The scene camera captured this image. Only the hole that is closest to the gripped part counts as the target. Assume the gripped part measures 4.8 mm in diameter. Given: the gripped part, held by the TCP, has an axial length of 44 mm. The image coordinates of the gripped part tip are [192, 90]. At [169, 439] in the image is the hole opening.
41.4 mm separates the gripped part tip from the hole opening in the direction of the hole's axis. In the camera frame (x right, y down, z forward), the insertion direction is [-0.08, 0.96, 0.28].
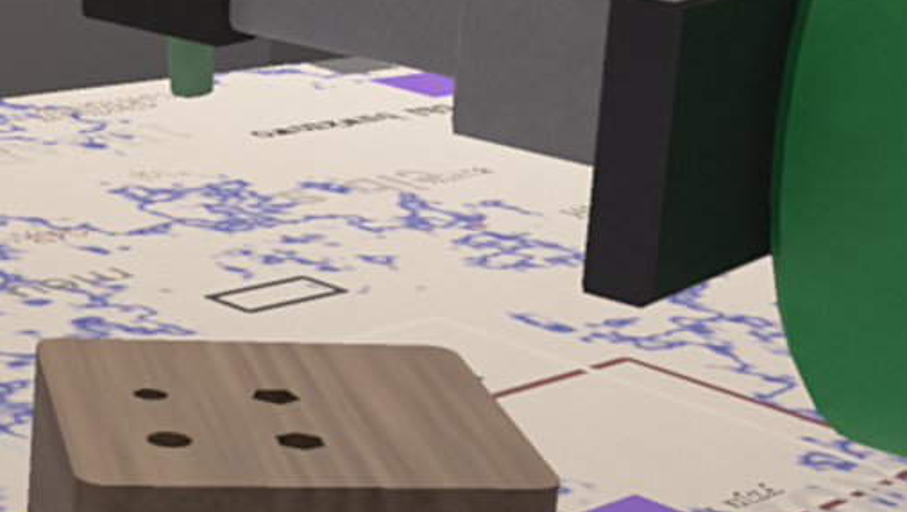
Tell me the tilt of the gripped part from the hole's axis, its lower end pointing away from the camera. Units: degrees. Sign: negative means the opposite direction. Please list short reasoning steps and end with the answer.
If it were straight, the gripped part would be seen about 78° from end-on
It's seen about 69° from end-on
Its tail end leans 78 - 69 = 9° towards the camera, so its lower end points away from the camera
=> 9

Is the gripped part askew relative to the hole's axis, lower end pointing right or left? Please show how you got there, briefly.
Lower end at [192, 90]
10 mm back along its center line: [186, 4]
If it were straight, that would be at [198, 0]
The difference has a component of 12.2 px left
At about 9.17 px/mm, that's 12.2 / 9.17 = 1.3 mm
Its tail end leans asin(1.3 / 10) = 7° that way, so its lower end points right
=> right

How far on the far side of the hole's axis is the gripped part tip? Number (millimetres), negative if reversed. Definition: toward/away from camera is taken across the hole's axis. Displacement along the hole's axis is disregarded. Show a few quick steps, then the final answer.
Lower end at [192, 90], hole at [169, 439]
Gap along the axis ≈ 41.4 mm
Pushed straight in, it lands at [166, 442]
Its miss has a component of 2.6 px towards the camera
Scale that way ≈ 2.95 px/mm
Offset = 2.6 / 2.95 = 0.9 mm
=> -0.9

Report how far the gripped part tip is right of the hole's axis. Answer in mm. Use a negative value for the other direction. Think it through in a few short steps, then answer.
Lower end at [192, 90], hole at [169, 439]
Gap along the axis ≈ 41.4 mm
Pushed straight in, it lands at [166, 442]
Its miss has a component of 2.1 px left
Scale that way ≈ 8.66 px/mm
Offset = 2.1 / 8.66 = 0.2 mm
=> -0.2

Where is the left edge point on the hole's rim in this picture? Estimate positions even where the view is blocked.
[147, 438]

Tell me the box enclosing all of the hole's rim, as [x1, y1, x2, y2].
[147, 432, 191, 447]

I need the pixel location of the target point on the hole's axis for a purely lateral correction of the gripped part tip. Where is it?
[194, 88]

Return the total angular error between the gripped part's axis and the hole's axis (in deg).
12 degrees
